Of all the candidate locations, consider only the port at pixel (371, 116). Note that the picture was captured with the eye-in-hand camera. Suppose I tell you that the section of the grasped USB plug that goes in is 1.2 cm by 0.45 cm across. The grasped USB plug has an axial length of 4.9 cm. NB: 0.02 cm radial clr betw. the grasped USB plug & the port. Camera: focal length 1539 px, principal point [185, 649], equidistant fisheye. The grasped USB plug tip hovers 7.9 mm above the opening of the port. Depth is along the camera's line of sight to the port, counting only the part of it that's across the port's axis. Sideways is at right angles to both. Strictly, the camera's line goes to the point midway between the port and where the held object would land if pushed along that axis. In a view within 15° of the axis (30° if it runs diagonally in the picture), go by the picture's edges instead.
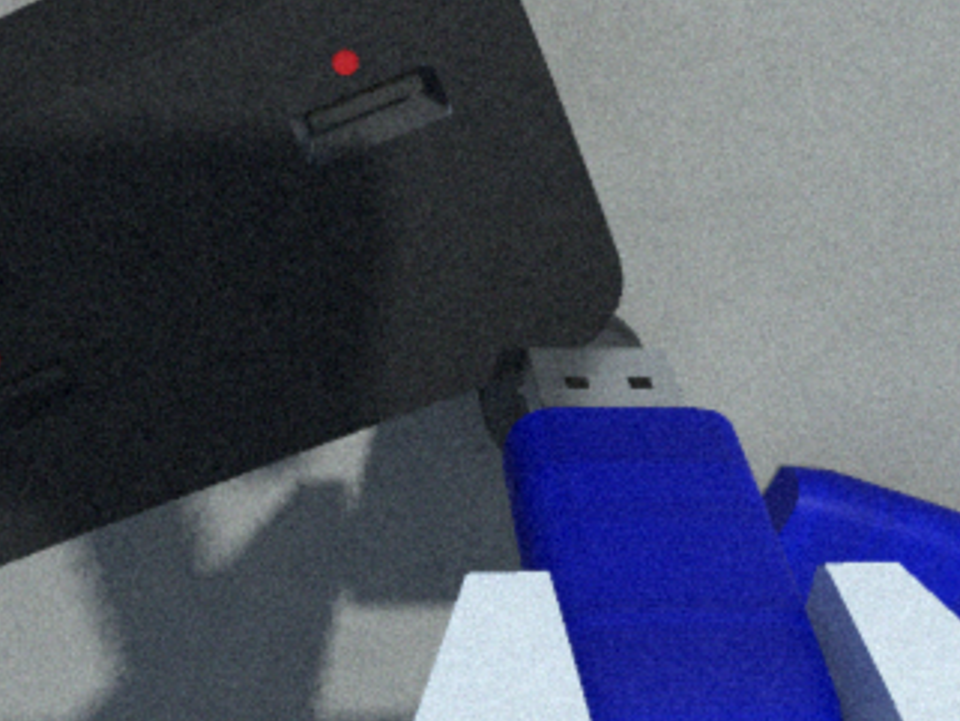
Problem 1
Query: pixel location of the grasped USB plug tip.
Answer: [594, 369]
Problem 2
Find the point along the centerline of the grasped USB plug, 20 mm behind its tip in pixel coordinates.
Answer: [638, 512]
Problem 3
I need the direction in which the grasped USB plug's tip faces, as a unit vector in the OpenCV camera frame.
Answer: [0.05, -0.67, 0.74]
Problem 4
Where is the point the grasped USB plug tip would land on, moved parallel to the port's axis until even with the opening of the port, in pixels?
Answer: [577, 321]
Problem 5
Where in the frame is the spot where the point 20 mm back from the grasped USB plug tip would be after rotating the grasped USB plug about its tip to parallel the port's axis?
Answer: [643, 517]
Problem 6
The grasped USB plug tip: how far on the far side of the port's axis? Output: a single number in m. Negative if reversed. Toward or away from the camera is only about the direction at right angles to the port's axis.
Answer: 0.024
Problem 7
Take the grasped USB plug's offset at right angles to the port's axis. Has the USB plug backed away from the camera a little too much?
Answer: Yes
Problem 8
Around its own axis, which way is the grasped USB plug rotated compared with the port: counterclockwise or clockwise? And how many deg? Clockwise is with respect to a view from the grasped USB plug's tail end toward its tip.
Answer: 23 degrees clockwise
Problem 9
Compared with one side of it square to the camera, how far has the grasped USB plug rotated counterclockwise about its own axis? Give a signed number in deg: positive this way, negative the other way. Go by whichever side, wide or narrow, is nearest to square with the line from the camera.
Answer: -20
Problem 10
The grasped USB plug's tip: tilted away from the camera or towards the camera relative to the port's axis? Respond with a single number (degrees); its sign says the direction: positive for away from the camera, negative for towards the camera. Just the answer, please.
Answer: 2
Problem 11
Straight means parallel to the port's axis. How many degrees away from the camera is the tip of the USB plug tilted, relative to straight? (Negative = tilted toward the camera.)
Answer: 2°
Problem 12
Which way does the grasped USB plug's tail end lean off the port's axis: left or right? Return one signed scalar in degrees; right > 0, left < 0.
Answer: -1
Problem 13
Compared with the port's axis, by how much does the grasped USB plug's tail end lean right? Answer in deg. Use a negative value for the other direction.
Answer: -1
